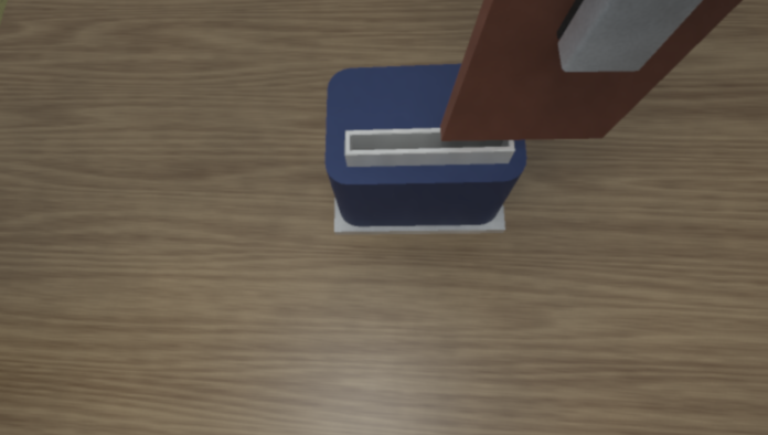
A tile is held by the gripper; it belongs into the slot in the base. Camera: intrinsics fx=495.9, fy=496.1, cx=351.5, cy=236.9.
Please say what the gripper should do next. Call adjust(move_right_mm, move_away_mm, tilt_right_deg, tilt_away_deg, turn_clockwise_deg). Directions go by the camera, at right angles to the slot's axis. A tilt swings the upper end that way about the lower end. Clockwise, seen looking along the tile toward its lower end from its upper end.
adjust(-29.7, -10.8, -4, -2, 2)
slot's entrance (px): (428, 140)
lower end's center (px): (520, 132)
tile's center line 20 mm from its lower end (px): (541, 101)
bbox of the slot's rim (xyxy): [349, 130, 509, 150]
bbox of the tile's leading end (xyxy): [439, 124, 601, 141]
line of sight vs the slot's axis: 27°
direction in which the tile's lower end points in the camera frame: [0.00, 0.29, 0.96]
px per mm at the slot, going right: 2.8
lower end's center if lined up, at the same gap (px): (428, 136)
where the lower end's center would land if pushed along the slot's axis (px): (518, 136)
